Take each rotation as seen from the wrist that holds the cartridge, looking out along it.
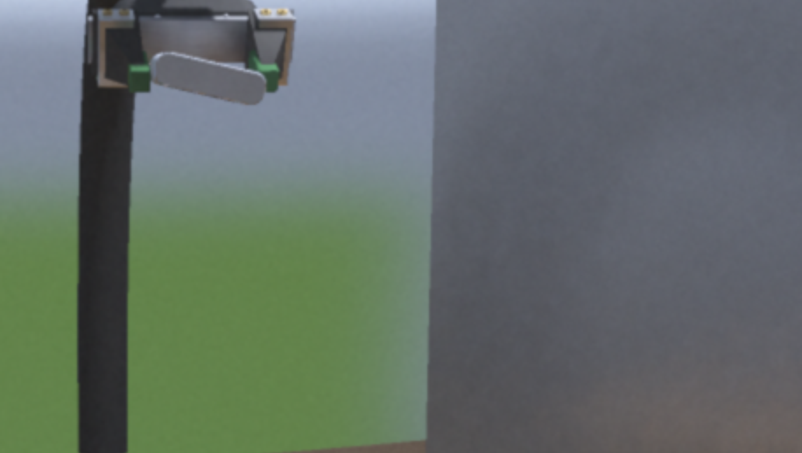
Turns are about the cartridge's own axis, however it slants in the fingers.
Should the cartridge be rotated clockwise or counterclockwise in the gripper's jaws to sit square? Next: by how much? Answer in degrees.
13° clockwise
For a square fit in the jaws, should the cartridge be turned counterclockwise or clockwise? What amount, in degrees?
13° clockwise
